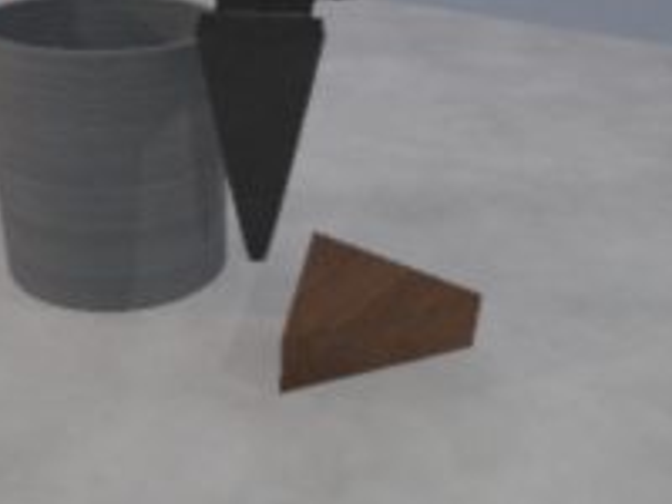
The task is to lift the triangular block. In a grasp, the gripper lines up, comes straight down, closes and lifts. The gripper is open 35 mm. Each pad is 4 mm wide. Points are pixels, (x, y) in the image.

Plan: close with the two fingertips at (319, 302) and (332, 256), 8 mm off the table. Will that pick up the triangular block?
No
